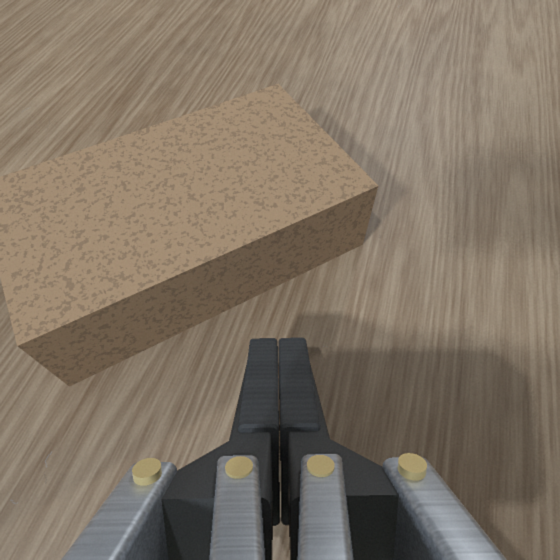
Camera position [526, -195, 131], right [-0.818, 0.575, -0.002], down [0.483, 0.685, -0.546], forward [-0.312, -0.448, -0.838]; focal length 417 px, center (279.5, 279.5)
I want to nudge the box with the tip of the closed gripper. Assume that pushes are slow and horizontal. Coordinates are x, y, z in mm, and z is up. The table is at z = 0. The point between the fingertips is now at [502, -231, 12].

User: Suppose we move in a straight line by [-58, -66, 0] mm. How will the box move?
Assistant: It slides, and turns counterclockwise by about 35° (seen from above).

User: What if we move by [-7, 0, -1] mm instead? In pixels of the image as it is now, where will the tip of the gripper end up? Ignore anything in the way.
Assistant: [298, 365]
